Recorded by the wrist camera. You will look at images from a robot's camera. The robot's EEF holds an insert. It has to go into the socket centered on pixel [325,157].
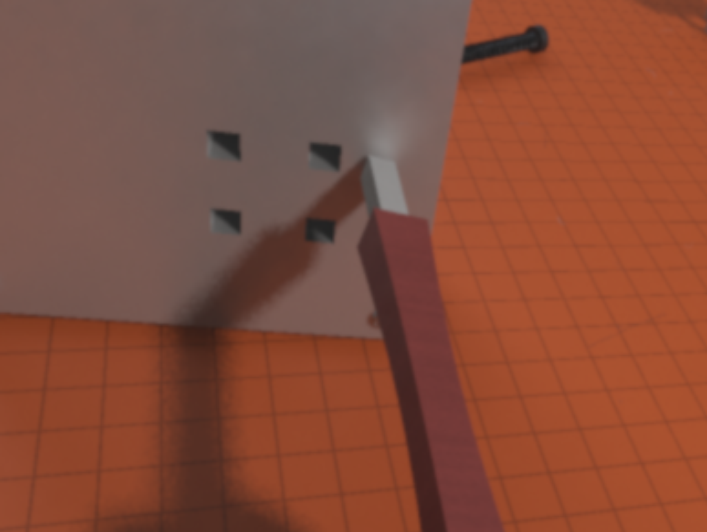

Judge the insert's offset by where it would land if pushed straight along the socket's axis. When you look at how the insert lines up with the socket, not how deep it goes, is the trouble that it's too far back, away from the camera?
Yes
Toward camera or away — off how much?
1.1 mm away from the camera.
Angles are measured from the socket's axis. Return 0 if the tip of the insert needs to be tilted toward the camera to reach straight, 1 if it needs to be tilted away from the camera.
1
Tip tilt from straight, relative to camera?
2° toward the camera.
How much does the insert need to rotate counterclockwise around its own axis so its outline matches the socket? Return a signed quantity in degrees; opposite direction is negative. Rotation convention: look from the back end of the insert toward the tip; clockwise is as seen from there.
14
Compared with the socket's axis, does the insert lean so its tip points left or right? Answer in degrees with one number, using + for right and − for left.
-8
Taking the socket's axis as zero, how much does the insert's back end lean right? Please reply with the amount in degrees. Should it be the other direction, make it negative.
8
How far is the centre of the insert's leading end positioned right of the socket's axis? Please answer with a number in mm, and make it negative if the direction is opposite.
7.6
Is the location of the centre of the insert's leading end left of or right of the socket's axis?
right
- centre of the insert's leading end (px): [377, 168]
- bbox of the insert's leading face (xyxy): [360, 154, 394, 182]
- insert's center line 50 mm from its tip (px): [439, 436]
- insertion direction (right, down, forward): [-0.10, -0.69, 0.71]
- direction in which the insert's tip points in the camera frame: [-0.23, -0.72, 0.66]
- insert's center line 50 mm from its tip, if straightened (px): [377, 427]
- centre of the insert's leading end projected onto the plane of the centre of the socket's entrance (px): [377, 167]
